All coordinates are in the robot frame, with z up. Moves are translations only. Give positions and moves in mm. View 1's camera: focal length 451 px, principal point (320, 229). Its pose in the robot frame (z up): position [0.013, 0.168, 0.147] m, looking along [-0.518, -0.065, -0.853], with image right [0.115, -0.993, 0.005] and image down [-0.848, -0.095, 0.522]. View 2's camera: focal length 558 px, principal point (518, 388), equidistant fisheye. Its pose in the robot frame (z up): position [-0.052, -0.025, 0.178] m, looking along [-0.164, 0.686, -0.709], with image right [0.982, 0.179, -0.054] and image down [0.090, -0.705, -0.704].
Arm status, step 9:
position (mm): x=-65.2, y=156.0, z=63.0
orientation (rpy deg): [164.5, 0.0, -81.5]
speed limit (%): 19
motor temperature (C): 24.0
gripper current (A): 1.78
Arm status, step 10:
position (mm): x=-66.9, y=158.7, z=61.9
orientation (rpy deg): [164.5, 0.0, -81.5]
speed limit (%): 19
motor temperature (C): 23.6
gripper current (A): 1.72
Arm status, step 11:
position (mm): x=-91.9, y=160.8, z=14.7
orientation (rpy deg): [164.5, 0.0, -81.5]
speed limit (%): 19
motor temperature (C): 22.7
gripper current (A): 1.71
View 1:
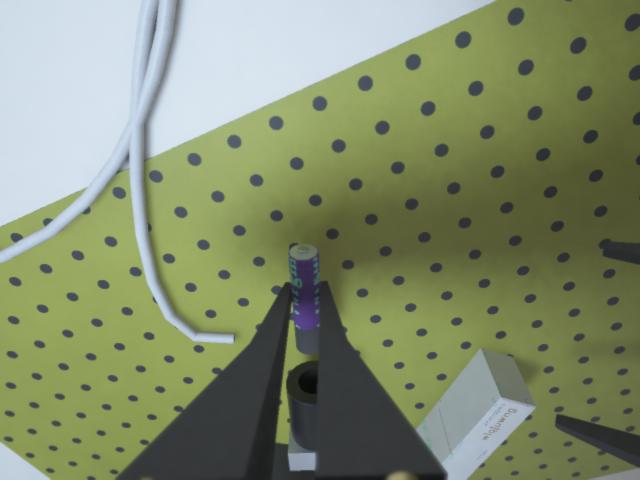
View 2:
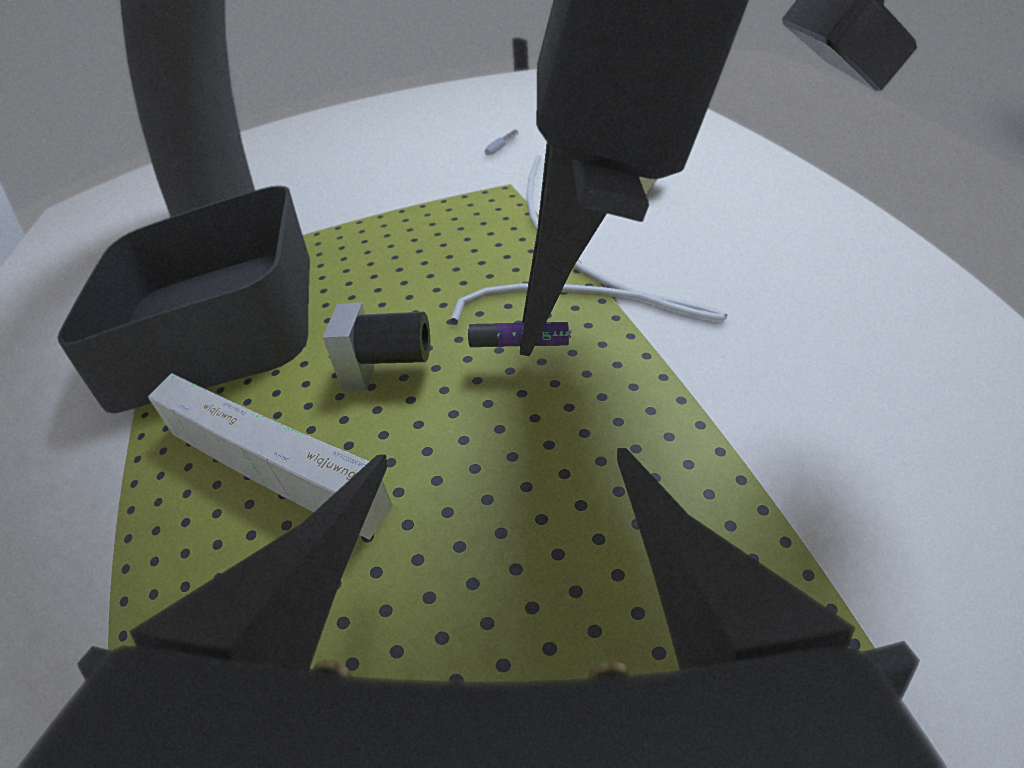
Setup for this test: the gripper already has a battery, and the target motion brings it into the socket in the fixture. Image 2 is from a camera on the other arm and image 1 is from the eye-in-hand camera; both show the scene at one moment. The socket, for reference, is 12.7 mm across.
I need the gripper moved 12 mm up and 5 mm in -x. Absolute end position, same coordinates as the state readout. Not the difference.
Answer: x=-96.9, y=160.8, z=26.7
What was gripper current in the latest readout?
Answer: 1.71 A
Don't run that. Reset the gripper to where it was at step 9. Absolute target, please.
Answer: x=-65.2, y=156.0, z=63.0
